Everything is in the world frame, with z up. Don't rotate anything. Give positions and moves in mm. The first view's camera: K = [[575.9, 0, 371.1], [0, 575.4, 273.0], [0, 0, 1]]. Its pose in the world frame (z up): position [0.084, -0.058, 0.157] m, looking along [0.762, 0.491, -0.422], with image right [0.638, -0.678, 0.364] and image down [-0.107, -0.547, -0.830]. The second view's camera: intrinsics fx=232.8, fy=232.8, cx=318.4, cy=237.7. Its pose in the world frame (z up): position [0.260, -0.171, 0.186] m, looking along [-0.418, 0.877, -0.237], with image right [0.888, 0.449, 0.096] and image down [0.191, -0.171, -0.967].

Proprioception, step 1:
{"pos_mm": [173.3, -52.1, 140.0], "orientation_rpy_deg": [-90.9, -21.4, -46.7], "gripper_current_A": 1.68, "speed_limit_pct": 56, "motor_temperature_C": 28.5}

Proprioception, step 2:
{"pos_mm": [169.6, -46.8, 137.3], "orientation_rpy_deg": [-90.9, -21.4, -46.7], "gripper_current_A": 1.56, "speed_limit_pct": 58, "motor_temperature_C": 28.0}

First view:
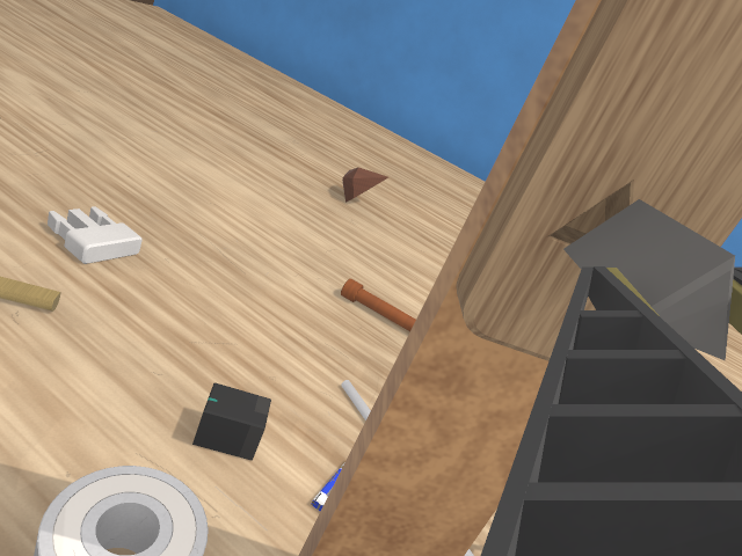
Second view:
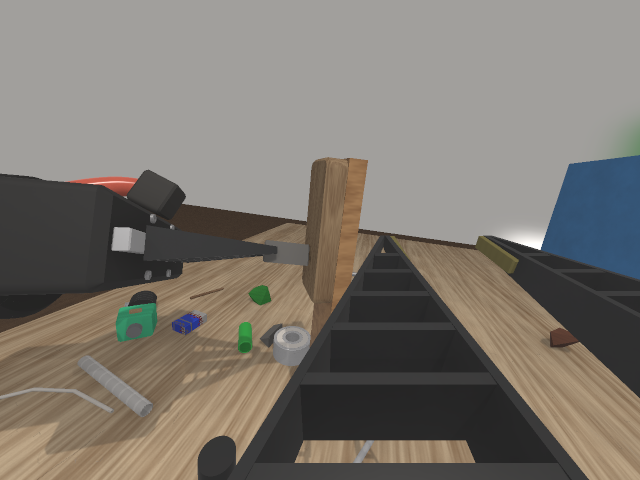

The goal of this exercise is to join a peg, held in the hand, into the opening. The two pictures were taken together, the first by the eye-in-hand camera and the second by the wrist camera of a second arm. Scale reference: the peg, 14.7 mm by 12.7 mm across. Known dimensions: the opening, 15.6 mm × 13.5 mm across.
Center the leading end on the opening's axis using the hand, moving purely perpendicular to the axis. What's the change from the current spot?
[-1.4, 1.5, 1.2]
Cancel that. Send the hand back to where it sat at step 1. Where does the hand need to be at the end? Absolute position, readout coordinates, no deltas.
[173.3, -52.1, 140.0]
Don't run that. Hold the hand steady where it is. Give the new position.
[169.6, -46.8, 137.3]
